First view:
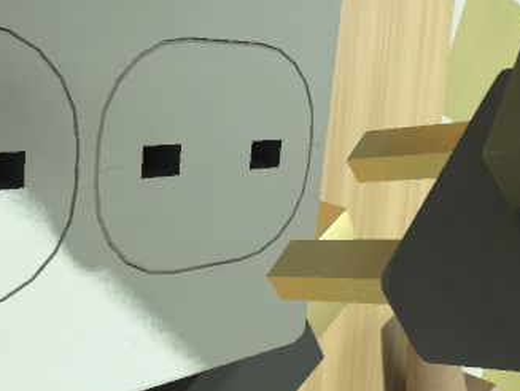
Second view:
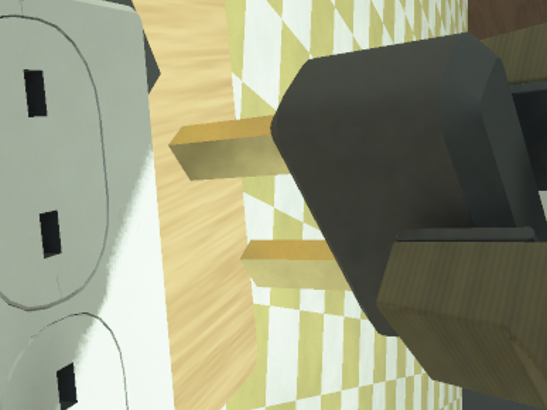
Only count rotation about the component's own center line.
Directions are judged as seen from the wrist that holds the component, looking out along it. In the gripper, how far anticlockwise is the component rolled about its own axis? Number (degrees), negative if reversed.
-10
